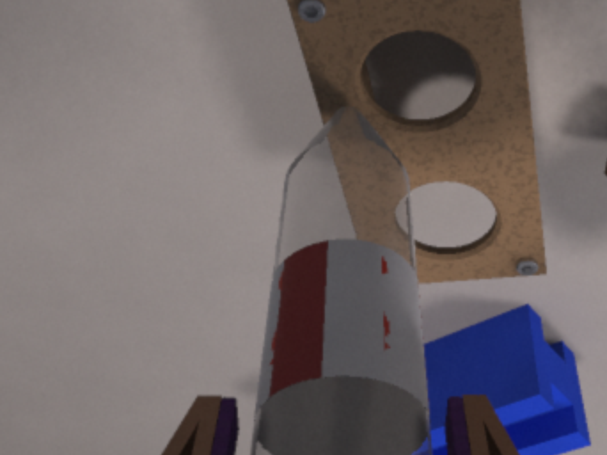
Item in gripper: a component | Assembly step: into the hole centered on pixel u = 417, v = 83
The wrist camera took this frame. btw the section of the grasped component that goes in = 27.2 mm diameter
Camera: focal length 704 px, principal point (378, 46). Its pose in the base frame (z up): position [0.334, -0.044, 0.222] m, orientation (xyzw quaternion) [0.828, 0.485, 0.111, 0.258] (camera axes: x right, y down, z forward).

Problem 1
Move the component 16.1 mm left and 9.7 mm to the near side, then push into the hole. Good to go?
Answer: Not yet. That move goes the wrong way. Tilt the component's back end 5° left, pivoting on its tip. Move the component 16.1 mm right and 9.7 mm to the near side. Then push it straight in.

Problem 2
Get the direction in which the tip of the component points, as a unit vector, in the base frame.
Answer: [-0.05, -0.07, -1.00]

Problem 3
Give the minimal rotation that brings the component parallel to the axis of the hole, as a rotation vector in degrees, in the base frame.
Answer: [4, -3, 0]

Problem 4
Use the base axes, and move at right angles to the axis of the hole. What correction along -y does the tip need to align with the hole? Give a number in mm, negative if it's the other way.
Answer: -18.7

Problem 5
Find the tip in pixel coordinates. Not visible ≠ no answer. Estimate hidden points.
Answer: (348, 117)

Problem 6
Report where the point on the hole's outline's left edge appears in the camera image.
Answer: (359, 77)

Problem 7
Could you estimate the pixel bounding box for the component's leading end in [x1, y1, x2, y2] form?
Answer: [334, 106, 362, 127]

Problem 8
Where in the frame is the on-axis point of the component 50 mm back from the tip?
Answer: (345, 284)

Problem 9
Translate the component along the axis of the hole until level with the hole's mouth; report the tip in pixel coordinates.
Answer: (350, 108)

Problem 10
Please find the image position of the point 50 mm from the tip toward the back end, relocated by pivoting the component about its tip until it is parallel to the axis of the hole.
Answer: (321, 283)
